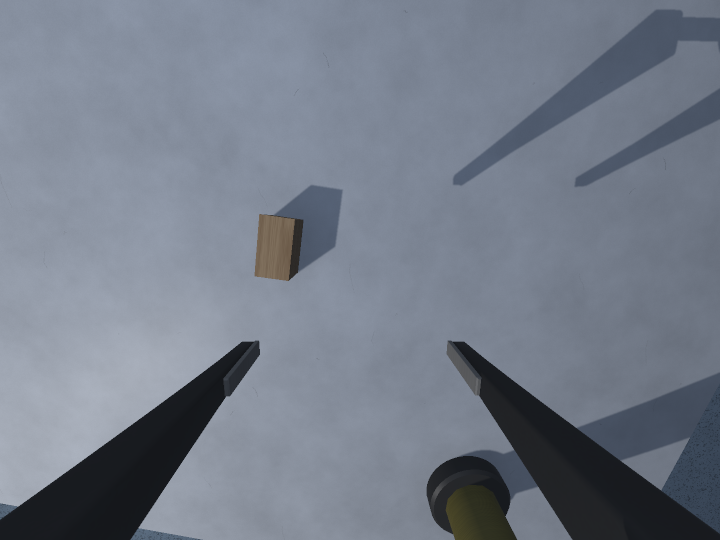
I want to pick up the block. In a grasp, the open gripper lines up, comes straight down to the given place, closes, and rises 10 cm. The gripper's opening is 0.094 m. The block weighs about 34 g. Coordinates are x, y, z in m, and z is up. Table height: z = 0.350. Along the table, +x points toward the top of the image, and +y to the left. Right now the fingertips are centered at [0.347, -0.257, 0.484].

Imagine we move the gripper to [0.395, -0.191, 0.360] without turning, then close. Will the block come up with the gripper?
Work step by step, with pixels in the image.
Open fingertips: [231, 237] and [333, 237]
Their height above the table: 0.010 m
Way in: clear.
The fingers overlap it by 0.028 m from their tips.
Width at the pads: 0.029 m
Once gripped, the pads press on it about 5° from head-on.
Weight: about 34 g
Center of mass: [280, 246], 0.007 m horizontally from the middle of where it's gripped
The pads can hold that.
Answer: Yes

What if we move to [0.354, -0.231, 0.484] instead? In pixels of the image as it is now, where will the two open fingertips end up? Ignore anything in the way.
[205, 335] and [395, 335]

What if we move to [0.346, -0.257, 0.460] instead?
[274, 329] and [432, 329]

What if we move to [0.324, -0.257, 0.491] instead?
[258, 397] and [448, 396]

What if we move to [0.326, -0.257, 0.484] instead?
[262, 385] and [444, 384]
